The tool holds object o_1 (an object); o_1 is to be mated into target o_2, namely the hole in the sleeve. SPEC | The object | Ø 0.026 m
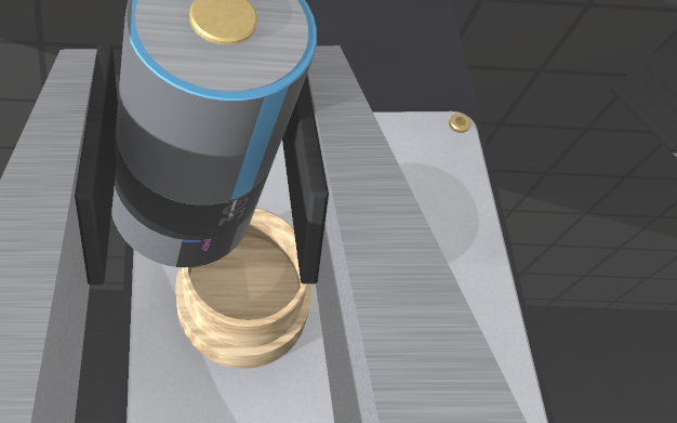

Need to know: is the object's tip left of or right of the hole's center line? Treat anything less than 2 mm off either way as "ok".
left
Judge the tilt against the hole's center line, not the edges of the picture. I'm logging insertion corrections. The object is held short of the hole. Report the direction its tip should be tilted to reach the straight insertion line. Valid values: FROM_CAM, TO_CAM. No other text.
FROM_CAM
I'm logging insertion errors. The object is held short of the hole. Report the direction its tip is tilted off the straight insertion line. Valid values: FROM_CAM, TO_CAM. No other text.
TO_CAM
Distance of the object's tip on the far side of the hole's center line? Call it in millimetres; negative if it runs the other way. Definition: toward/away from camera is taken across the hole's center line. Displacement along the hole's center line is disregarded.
-13
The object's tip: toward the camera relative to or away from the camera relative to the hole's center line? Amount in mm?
toward, 13 mm
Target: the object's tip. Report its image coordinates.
(180, 202)
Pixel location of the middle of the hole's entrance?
(245, 263)
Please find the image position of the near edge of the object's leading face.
(177, 268)
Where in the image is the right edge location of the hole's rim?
(304, 265)
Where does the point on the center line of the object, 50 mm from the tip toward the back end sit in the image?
(222, 20)
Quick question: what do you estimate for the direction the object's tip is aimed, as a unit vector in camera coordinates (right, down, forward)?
[-0.10, 0.59, 0.80]
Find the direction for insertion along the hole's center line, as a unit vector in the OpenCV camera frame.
[0.03, 0.57, 0.82]
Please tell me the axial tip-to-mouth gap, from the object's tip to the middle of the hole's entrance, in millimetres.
56 mm
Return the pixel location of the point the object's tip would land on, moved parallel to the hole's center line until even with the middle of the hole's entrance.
(187, 311)
